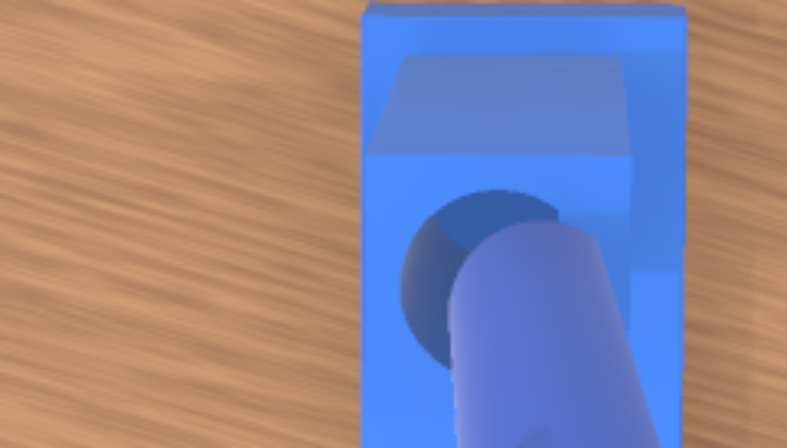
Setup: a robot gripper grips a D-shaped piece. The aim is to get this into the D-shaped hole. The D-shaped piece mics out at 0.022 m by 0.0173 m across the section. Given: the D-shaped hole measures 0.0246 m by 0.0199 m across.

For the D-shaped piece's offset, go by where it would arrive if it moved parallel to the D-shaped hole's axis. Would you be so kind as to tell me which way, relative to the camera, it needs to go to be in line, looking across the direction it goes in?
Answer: Toward the camera
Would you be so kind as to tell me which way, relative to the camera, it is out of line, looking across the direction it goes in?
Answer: Away from the camera
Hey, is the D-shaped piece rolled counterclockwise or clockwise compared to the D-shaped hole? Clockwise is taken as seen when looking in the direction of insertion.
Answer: clockwise
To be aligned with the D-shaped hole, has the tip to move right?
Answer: no
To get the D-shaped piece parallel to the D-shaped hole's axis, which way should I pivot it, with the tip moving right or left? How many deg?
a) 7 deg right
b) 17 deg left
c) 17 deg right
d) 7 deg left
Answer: a
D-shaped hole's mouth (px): (497, 286)
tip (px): (537, 307)
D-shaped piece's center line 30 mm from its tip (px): (563, 441)
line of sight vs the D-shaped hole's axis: 25 deg
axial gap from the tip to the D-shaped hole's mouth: 1.9 mm
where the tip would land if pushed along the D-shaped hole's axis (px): (538, 300)
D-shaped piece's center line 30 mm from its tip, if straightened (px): (529, 443)
